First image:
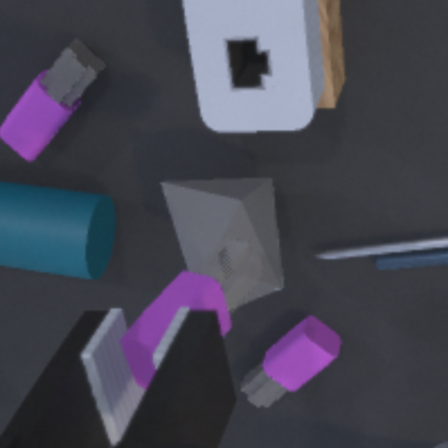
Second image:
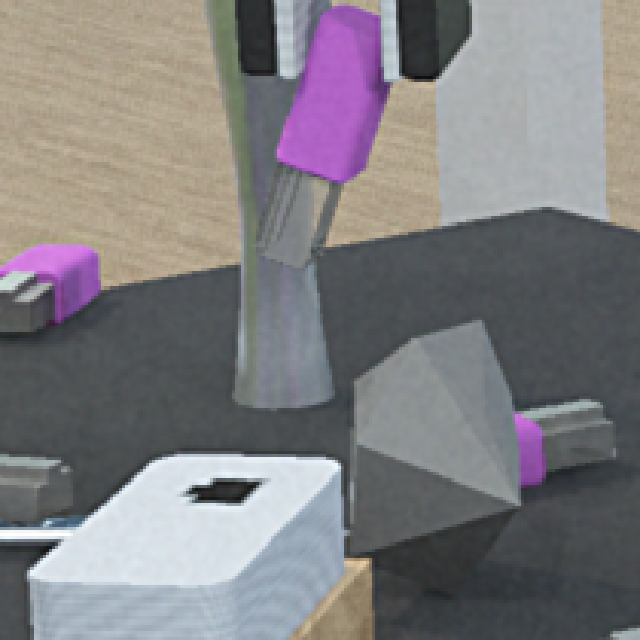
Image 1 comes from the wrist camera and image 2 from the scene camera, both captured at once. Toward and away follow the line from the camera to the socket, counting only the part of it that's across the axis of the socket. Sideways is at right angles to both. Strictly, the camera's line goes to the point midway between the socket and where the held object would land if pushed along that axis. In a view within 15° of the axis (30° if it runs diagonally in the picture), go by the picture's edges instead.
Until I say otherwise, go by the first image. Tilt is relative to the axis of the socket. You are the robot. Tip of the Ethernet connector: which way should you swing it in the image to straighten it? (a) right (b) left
b
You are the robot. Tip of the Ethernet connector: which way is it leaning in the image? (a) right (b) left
a
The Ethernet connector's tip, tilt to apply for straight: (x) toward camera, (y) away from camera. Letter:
y
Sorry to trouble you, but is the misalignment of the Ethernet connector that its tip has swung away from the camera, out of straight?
No
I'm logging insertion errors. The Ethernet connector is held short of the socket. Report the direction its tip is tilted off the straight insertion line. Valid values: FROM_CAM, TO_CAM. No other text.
TO_CAM
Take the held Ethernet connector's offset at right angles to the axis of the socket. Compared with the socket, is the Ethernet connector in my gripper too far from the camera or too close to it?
It's too far from the camera.
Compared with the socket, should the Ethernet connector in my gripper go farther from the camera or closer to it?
It should go closer to the camera.
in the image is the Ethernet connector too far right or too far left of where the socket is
too far right
